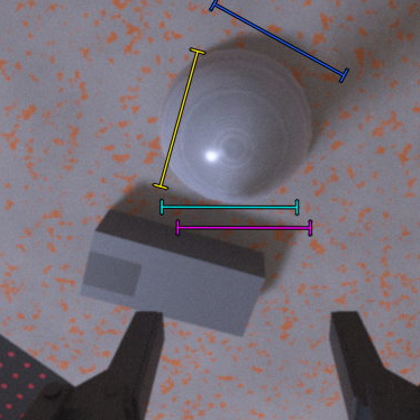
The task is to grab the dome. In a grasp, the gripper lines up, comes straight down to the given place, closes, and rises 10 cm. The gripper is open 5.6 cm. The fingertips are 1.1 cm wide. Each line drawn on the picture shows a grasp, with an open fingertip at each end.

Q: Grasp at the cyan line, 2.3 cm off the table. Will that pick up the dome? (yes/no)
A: no
